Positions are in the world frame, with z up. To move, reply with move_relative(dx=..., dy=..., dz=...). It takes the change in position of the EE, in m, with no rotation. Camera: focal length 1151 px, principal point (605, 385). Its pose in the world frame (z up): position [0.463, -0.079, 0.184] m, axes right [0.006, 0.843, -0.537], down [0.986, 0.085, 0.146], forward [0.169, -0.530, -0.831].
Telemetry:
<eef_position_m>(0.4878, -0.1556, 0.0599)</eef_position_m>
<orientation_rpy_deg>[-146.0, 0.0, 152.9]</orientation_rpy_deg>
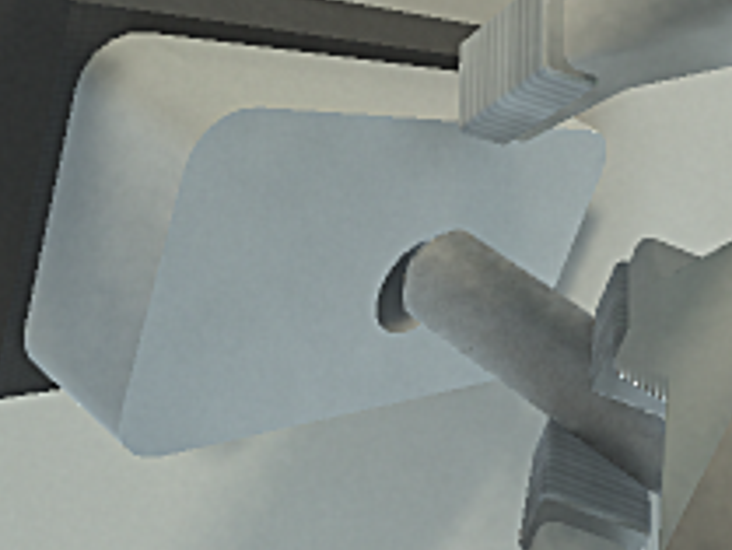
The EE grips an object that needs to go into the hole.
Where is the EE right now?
(0.4878, -0.1556, 0.0599)

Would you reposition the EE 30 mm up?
move_relative(dx=0.0000, dy=0.0000, dz=0.0300)
